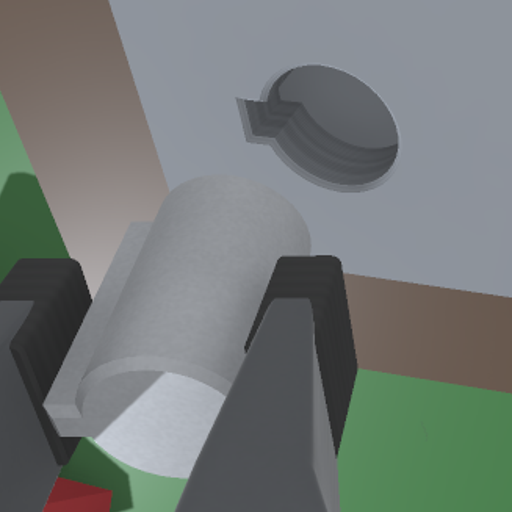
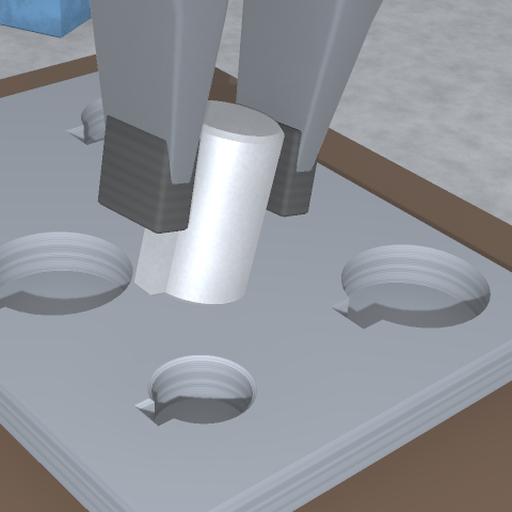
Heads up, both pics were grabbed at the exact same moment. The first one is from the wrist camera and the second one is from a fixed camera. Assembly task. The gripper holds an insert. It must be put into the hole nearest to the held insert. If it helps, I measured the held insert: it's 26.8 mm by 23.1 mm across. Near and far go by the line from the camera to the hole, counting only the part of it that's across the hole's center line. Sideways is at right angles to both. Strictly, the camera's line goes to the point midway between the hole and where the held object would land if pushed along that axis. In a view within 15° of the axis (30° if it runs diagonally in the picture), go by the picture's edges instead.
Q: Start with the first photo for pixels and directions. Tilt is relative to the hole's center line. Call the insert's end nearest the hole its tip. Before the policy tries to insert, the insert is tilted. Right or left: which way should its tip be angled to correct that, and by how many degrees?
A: Right, 10.5 degrees

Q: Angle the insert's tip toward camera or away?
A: toward

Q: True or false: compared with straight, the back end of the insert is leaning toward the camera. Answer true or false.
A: true

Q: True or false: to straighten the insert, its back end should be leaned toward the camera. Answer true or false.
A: false

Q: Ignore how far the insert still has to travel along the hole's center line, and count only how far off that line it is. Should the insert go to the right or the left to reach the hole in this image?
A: The right

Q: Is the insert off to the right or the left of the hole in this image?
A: The left
